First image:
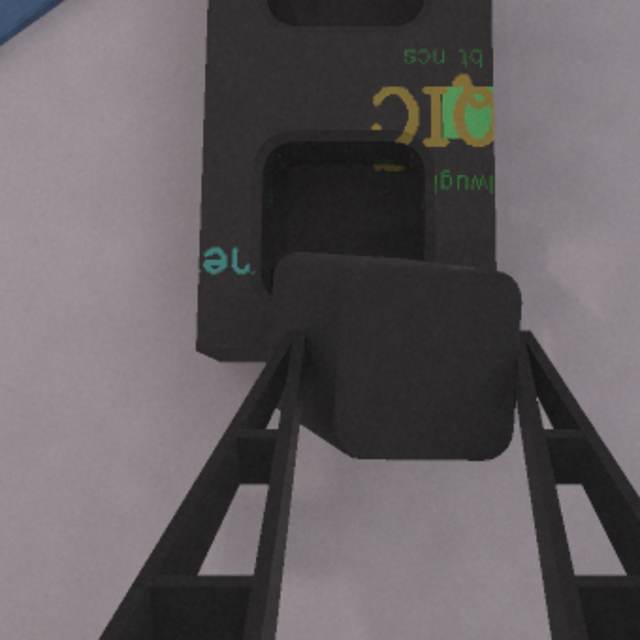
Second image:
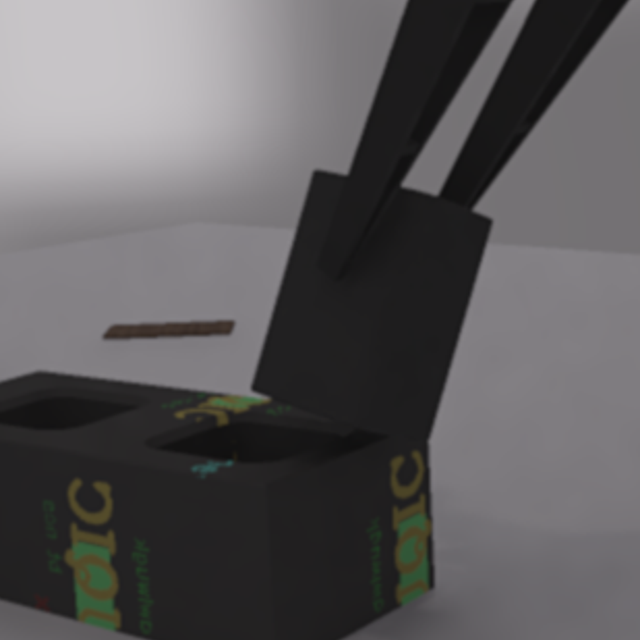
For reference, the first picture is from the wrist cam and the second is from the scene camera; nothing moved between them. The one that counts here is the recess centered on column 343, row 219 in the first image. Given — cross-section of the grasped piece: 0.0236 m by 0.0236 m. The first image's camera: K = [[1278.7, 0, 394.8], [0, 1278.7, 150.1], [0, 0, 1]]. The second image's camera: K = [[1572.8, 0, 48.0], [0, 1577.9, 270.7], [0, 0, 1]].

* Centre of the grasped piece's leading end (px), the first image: (345, 333)
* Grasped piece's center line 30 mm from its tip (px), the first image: (410, 356)
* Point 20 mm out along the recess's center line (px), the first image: (337, 196)
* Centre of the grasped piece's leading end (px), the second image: (339, 416)
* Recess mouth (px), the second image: (248, 435)
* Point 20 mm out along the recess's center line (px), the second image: (241, 320)
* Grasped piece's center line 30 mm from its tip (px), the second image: (390, 238)
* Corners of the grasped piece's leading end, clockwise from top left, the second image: (240, 388), (323, 405), (438, 444), (357, 429)
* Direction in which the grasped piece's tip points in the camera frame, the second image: [-0.27, 0.96, 0.03]
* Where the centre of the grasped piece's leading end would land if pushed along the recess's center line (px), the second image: (340, 447)
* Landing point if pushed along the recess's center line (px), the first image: (346, 336)

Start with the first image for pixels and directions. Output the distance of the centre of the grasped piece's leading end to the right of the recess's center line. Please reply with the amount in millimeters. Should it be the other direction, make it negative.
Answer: 1

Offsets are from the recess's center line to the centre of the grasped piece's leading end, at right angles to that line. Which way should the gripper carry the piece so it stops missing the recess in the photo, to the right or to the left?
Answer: It should carry it to the left.

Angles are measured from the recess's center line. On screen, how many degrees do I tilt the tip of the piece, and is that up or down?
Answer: 9.9°, down

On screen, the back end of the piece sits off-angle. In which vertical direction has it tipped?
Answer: Down

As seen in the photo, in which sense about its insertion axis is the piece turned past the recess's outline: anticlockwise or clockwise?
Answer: clockwise

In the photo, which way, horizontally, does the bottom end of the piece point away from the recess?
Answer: Left

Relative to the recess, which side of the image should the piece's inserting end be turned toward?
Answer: Right

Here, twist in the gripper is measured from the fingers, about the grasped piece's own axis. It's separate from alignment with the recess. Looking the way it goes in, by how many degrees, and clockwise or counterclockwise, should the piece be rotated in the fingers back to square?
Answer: It should be rotated 4.2° counterclockwise back to square.

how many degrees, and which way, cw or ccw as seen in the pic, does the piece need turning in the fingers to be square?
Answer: 4.2° ccw

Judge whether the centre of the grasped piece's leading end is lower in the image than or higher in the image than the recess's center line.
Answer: Lower

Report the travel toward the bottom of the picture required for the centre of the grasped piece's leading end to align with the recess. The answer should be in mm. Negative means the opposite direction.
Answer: -18
